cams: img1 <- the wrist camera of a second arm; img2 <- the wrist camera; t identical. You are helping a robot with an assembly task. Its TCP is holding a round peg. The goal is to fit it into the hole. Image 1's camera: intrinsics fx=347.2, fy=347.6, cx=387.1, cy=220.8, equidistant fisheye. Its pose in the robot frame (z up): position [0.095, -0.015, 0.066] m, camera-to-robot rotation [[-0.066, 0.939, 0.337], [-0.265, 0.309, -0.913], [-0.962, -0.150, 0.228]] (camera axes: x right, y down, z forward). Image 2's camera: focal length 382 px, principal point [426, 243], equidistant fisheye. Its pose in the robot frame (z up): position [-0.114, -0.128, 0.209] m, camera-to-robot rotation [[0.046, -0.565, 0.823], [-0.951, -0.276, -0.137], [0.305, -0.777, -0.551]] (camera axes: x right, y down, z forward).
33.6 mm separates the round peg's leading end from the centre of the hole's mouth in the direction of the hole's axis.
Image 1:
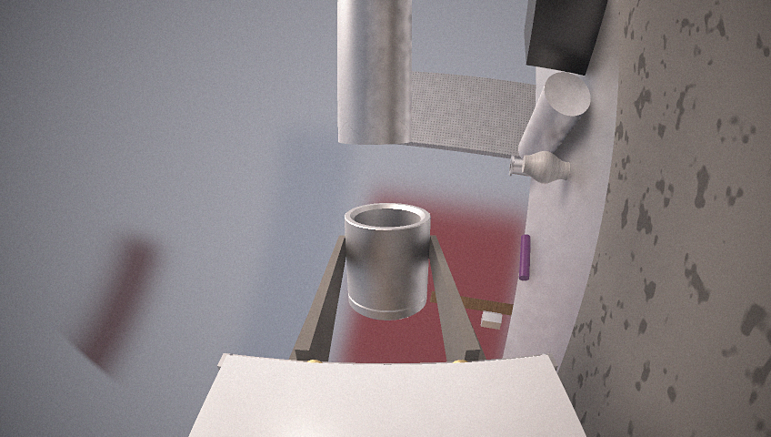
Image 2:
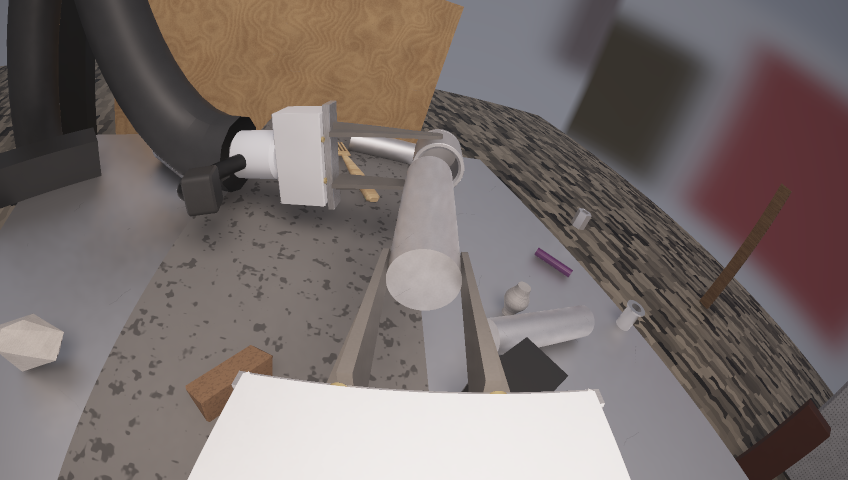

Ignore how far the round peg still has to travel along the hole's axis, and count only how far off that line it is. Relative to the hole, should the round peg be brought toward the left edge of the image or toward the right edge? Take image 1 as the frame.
It should be brought toward the right edge.
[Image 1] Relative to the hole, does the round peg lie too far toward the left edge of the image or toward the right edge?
It lies too far toward the left edge.
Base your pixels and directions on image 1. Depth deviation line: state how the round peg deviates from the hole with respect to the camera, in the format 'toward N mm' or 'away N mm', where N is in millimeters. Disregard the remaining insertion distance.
toward 6 mm
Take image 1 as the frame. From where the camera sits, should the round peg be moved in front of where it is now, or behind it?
behind
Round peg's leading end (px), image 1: [374, 140]
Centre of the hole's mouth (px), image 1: [387, 214]
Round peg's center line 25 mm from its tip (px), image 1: [374, 80]
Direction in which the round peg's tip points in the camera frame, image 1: [0.00, 0.95, 0.32]
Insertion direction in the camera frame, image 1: [0.00, 0.95, 0.32]
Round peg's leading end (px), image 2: [429, 177]
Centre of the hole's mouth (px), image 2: [438, 168]
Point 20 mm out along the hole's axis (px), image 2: [438, 178]
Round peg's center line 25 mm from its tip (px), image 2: [428, 192]
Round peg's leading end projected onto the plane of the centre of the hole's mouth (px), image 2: [430, 161]
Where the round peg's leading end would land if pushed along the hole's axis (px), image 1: [375, 218]
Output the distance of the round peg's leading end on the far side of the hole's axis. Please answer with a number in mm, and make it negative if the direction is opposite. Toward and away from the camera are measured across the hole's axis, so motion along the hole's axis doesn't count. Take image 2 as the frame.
-5
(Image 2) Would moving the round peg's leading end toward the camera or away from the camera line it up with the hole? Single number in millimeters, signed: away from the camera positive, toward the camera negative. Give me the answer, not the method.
5
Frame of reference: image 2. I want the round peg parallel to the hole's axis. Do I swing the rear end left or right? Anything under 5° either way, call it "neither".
neither
